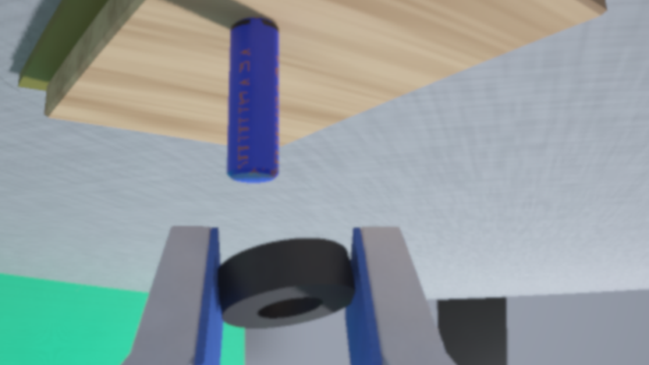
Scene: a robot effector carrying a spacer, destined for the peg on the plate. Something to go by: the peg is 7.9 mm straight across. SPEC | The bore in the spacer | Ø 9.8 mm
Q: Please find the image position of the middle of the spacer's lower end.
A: [281, 264]

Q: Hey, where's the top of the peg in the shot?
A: [252, 178]

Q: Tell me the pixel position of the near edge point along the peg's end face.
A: [252, 172]

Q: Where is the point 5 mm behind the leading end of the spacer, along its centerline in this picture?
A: [287, 295]

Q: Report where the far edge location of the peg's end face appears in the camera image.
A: [253, 183]

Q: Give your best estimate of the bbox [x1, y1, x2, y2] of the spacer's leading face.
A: [215, 236, 347, 287]

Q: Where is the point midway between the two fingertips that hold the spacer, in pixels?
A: [285, 273]

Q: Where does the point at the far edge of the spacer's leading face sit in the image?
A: [283, 284]

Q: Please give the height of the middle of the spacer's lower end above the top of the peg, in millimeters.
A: 12.6 mm

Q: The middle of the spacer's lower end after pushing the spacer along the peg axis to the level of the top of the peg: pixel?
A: [281, 181]

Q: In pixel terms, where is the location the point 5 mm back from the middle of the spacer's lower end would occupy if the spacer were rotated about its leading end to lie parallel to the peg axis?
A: [281, 297]

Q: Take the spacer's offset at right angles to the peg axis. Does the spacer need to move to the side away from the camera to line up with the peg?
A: No

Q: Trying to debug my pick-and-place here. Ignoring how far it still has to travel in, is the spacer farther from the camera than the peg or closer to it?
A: Farther

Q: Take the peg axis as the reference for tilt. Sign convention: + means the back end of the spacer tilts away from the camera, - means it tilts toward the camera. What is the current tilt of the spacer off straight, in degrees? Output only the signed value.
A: -14

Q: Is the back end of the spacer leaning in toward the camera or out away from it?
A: toward

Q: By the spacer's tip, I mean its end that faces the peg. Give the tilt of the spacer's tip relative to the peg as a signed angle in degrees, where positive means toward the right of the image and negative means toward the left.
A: -10°

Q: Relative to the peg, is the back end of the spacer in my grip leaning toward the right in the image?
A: Yes
